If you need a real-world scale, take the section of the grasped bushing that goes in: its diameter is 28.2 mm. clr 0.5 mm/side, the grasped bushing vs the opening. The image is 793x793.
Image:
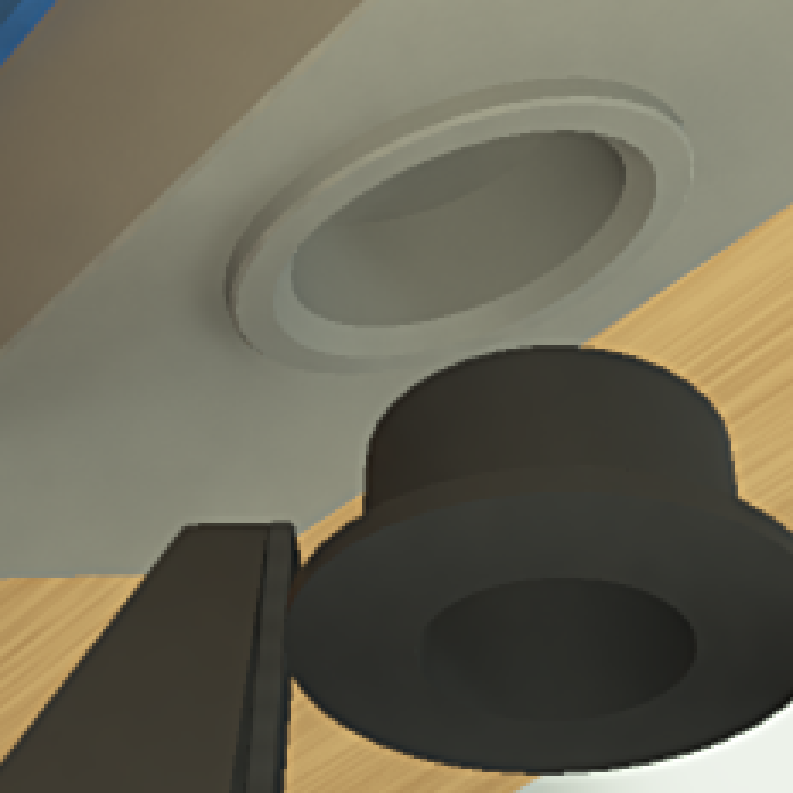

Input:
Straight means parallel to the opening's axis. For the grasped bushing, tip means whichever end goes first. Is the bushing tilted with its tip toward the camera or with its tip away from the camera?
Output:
It's tilted 22° with its tip away from the camera.
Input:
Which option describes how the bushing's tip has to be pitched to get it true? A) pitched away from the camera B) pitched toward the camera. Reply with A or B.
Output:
B
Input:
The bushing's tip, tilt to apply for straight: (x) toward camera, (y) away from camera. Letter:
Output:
x
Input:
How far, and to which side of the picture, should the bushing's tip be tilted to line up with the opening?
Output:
15° to the left
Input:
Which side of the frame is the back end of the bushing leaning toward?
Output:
Left
